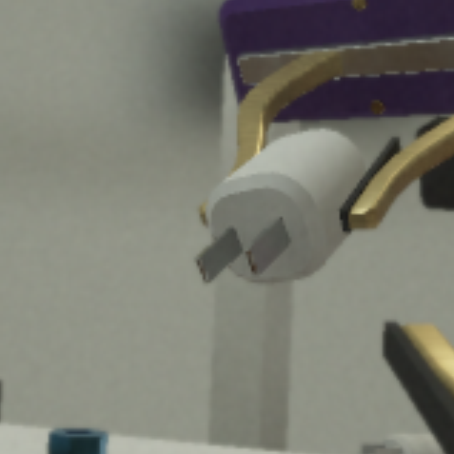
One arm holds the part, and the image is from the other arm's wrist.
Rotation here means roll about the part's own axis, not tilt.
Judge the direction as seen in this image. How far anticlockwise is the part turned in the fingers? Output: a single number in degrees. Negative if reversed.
11.1
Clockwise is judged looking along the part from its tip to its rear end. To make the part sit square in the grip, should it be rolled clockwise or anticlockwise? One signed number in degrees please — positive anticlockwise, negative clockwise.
-11.1
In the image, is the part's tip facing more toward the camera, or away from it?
toward
